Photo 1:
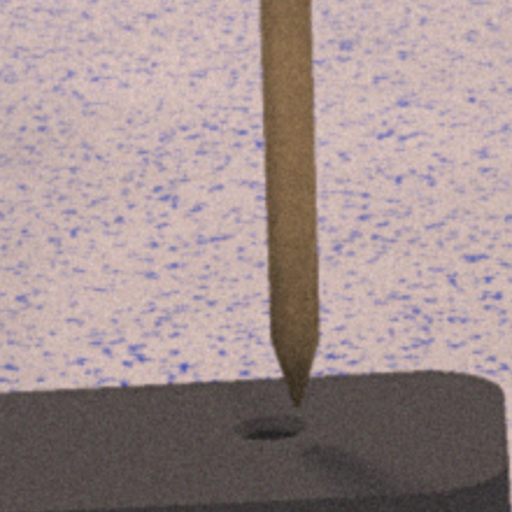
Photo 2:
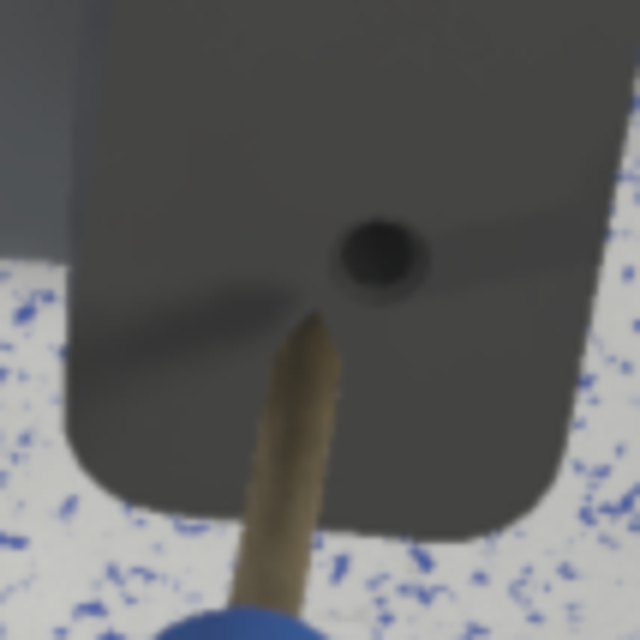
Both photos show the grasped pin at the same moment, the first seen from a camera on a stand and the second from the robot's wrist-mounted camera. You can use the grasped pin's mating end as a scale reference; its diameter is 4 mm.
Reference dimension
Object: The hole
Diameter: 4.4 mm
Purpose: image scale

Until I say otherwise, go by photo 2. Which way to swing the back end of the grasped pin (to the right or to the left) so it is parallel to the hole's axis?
right
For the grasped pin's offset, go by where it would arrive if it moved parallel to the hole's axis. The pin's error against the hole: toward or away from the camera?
Away
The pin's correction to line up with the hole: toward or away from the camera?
Toward
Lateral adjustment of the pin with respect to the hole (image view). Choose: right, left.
Right
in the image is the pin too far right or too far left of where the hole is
too far left
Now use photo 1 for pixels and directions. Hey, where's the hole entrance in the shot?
[270, 428]
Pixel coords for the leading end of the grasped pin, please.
[297, 406]
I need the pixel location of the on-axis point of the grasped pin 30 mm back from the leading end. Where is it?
[286, 51]
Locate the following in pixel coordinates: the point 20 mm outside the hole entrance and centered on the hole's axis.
[255, 189]
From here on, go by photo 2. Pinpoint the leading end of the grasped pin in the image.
[315, 314]
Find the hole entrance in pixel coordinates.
[379, 261]
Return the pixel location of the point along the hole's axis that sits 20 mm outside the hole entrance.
[396, 431]
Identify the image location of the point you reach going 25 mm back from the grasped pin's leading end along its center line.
[275, 545]
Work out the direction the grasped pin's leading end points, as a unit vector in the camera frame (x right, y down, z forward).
[0.10, -0.48, 0.87]
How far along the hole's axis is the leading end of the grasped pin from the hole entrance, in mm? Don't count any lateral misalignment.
3 mm
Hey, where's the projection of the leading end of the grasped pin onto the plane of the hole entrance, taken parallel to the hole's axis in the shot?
[314, 290]
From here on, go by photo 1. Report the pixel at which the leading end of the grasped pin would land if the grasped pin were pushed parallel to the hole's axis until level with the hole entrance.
[299, 440]
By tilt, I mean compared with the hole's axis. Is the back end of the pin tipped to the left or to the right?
right
